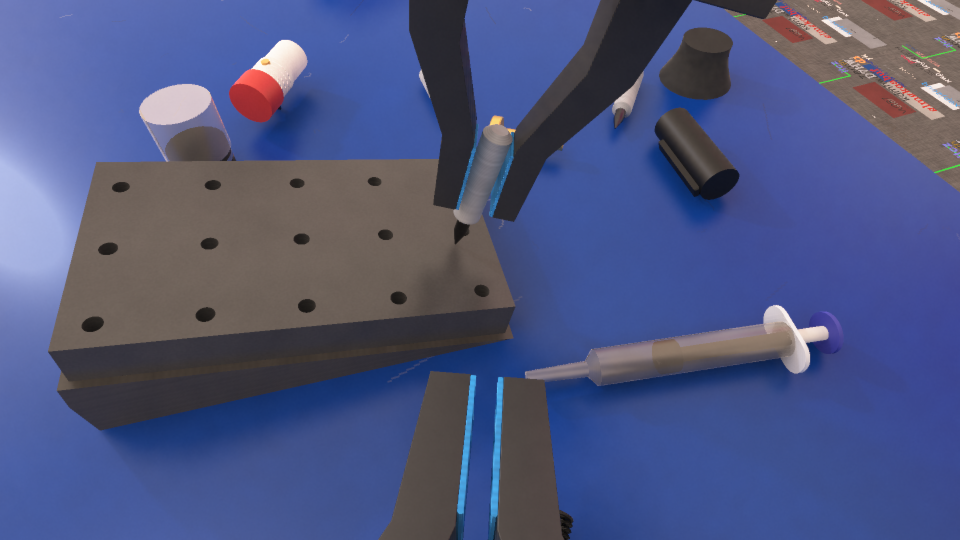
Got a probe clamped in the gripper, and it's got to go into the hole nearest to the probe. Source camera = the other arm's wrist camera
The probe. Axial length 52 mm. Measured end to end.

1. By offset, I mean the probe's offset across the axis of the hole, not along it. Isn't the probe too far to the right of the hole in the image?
No
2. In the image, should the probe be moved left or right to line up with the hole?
Right
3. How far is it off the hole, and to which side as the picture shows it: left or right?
1.6 mm to the left
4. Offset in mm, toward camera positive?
7.6 mm
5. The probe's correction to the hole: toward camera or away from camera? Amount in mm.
Away from camera, 7.6 mm.
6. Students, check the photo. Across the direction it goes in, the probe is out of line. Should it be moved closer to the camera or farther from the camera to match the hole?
Farther
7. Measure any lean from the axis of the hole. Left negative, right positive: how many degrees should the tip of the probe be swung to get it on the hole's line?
6°
